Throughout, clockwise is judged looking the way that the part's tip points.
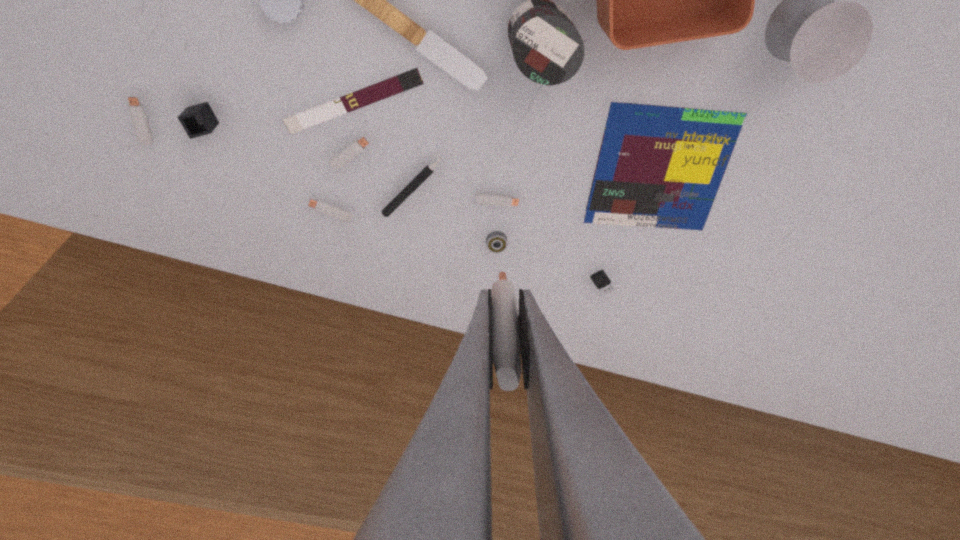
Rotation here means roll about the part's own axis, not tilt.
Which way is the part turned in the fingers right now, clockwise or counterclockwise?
counterclockwise
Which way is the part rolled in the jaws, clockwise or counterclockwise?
counterclockwise
